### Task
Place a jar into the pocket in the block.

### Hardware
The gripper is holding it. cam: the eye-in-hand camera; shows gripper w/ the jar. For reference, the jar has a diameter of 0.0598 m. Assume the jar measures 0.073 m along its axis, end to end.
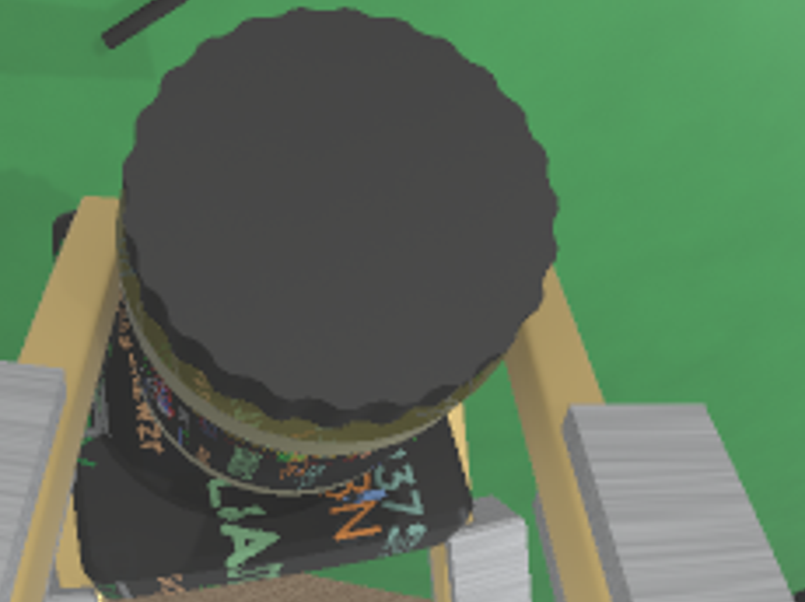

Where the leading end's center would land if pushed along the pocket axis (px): (281,372)

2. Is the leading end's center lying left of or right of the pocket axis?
Right

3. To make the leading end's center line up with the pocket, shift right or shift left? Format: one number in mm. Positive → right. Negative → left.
-8.1

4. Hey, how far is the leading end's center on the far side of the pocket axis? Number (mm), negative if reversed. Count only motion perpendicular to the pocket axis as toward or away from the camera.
-1.1
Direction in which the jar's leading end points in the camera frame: [-0.18, 0.50, 0.85]
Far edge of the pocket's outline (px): (258,235)

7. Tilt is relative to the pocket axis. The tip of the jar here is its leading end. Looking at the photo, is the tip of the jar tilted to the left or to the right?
To the left.

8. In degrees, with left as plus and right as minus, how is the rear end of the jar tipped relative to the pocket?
-3°
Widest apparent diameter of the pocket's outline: 305 px
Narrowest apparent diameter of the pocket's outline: 273 px

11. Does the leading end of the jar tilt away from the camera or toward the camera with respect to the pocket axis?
Away

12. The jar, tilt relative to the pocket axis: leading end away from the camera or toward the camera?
Away
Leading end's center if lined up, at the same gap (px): (245,337)
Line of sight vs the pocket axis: 25°
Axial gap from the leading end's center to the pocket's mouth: 12.0 mm
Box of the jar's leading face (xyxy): [144, 219, 420, 485]
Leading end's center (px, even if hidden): (285,347)
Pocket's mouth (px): (243,362)
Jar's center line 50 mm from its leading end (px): (321,254)
